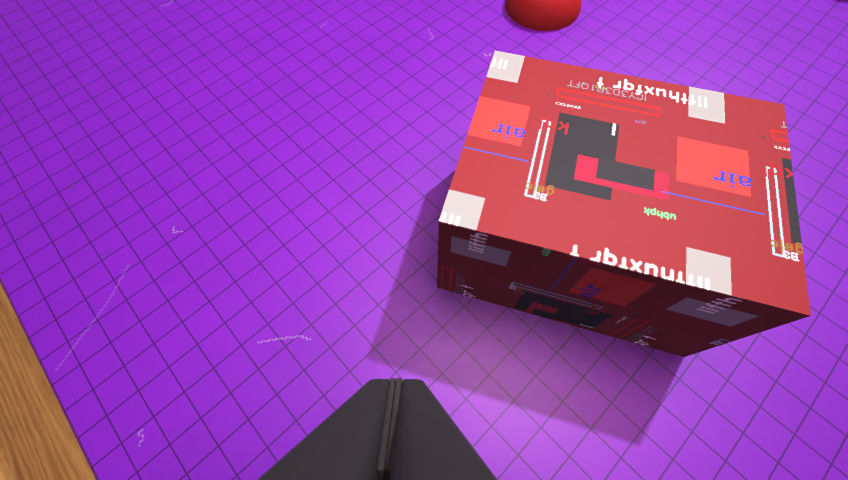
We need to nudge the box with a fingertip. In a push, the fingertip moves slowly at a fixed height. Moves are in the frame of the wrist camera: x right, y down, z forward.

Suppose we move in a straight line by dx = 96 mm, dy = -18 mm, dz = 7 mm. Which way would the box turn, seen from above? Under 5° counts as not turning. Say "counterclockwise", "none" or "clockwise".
counterclockwise

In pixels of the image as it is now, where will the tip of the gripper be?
(724, 313)
